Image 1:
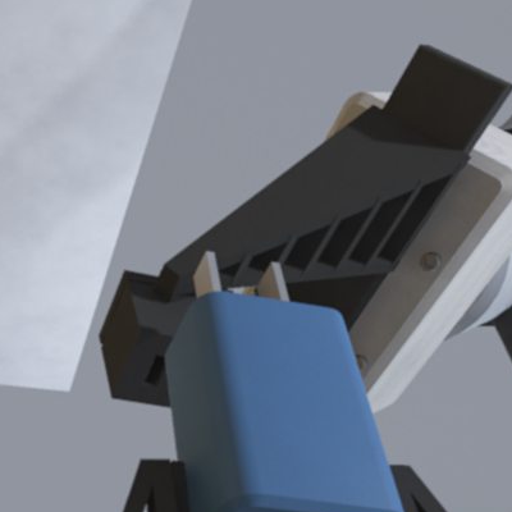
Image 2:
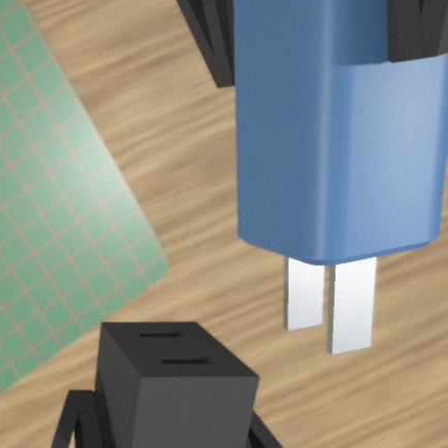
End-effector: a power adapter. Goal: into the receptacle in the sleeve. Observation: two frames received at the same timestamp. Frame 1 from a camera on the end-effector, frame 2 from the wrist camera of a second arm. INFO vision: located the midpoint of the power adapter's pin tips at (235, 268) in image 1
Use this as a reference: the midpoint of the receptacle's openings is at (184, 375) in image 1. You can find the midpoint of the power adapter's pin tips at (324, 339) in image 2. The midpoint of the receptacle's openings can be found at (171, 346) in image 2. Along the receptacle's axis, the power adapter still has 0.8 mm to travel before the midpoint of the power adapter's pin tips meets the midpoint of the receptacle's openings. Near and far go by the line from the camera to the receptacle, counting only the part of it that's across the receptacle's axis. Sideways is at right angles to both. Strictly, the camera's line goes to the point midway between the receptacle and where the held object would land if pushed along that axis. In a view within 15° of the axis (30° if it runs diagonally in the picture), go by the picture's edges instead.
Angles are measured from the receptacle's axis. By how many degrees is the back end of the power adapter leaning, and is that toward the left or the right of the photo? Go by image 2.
10°, toward the left.
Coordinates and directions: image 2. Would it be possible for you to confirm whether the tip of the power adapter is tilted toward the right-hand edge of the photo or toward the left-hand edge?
It is tilted toward the right-hand edge.
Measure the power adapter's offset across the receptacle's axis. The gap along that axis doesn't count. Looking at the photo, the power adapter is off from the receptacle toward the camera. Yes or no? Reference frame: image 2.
No
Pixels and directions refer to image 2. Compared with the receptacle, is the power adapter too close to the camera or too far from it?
Too far
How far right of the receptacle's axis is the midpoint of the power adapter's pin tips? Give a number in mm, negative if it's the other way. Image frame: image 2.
23.3
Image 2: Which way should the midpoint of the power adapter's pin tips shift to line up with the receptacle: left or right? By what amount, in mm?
left, 23.3 mm
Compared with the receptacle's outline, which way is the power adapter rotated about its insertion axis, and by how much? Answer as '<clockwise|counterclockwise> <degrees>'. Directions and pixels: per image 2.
counterclockwise 3
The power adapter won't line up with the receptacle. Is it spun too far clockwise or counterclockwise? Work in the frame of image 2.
It's spun 3° too far counterclockwise.
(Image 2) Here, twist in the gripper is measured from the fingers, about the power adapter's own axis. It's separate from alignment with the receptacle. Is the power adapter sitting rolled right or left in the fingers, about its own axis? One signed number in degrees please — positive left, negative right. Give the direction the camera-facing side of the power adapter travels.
10
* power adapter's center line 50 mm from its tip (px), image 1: (283, 496)
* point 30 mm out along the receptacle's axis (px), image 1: (217, 479)
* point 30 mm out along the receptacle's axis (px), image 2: (199, 166)
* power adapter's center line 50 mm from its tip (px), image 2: (335, 21)
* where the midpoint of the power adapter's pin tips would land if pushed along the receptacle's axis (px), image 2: (322, 343)
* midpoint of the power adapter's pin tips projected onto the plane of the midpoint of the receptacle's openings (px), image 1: (234, 266)
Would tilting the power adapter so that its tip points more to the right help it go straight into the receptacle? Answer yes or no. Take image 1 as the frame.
no
